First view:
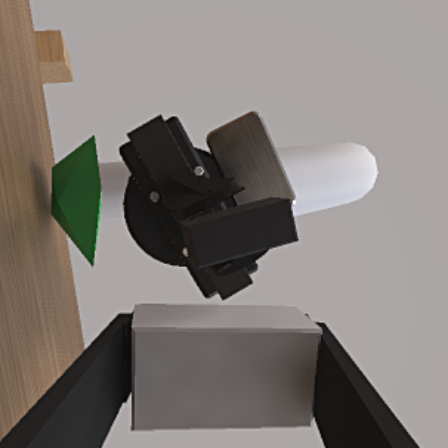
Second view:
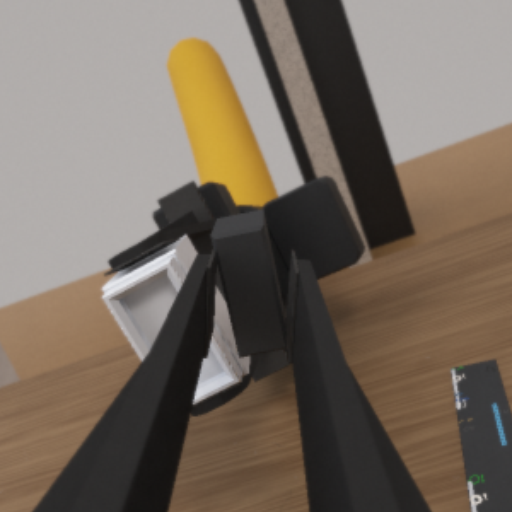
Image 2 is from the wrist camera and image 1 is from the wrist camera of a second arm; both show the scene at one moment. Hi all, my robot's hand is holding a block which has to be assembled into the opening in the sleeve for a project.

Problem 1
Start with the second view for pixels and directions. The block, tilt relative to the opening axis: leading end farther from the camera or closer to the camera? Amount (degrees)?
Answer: Closer, 1 degree
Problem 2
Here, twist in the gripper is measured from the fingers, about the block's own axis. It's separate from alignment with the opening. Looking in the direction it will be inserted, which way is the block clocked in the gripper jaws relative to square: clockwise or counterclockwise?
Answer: Counterclockwise
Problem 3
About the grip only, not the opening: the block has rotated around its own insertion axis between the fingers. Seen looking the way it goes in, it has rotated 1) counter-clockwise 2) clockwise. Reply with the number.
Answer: 1
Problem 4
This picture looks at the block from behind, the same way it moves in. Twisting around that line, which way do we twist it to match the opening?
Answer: Counterclockwise.
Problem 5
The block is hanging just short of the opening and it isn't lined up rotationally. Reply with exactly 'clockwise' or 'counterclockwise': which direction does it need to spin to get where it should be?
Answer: counterclockwise
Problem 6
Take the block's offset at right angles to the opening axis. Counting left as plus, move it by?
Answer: 15.7 mm
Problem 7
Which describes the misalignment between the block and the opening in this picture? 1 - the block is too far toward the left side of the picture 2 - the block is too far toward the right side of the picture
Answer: 2
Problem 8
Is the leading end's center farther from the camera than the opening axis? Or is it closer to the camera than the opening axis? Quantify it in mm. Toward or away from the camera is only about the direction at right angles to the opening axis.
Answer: Closer, 29.8 mm
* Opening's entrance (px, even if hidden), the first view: (211, 341)
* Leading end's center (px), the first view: (244, 234)
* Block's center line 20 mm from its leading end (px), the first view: (231, 228)
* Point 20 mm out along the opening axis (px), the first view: (205, 324)
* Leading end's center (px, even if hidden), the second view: (252, 268)
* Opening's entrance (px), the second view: (172, 340)
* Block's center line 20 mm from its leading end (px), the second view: (251, 289)
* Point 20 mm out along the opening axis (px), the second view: (160, 367)
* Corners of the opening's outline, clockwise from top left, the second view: (116, 301), (165, 275), (226, 377), (178, 401)
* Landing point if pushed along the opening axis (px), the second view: (252, 265)
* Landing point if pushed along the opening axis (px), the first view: (246, 235)
